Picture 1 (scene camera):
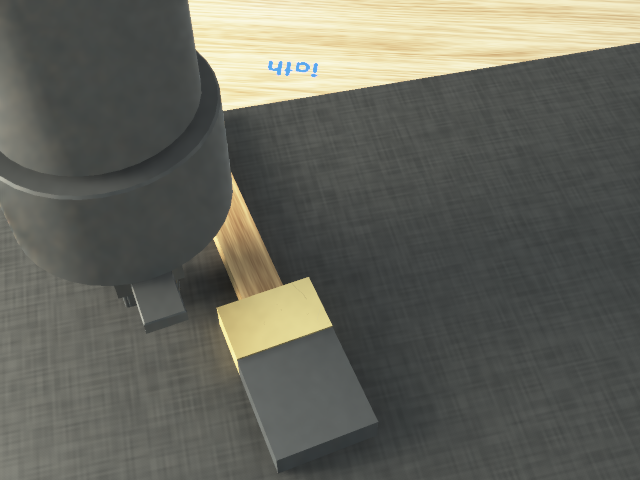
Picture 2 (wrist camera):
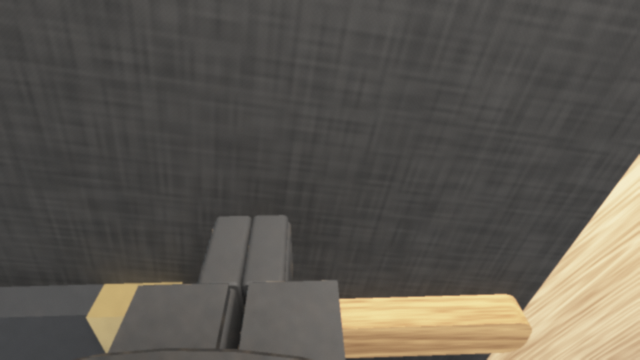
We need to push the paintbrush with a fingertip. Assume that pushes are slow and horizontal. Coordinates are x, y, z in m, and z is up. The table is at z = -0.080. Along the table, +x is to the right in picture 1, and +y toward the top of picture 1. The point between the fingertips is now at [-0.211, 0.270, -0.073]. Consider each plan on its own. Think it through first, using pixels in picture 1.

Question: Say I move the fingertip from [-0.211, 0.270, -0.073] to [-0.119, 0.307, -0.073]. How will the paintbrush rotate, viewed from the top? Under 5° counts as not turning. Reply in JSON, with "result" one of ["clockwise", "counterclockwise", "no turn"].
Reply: Center of mass: [258, 288]
Path: [148, 282] to [359, 214]
Looking along the push, its line passes 0.021 m left of the center of mass.
Pushing on the left turns it clockwise.
Answer: {"result": "clockwise"}

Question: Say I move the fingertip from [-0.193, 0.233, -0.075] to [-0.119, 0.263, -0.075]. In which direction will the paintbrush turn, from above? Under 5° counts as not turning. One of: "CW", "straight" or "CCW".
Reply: Center of mass: [258, 288]
Path: [182, 359] to [362, 297]
Looking along the push, its line passes 0.020 m right of the center of mass.
Pushing on the right turns it counterclockwise.
Answer: CCW

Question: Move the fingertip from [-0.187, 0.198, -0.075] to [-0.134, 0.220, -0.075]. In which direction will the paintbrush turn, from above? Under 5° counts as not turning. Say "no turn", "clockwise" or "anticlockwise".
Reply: Center of mass: [258, 288]
Path: [187, 440] to [327, 388]
Looking along the push, its line passes 0.055 m right of the center of mass.
Pushing on the right turns it counterclockwise.
Answer: anticlockwise

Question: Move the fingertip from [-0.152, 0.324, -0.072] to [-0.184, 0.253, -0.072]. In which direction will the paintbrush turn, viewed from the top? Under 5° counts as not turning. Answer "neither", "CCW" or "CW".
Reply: Center of mass: [258, 288]
Path: [287, 183] to [207, 313]
Looking along the push, its line passes 0.013 m right of the center of mass.
Pushing on the right turns it counterclockwise.
Answer: CCW

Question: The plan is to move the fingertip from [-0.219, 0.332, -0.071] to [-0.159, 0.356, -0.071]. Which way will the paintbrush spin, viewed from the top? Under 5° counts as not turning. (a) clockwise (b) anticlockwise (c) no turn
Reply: Center of mass: [258, 288]
Path: [147, 171] to [275, 134]
Looking along the push, its line passes 0.081 m left of the center of mass.
Pushing on the left turns it clockwise.
Answer: a
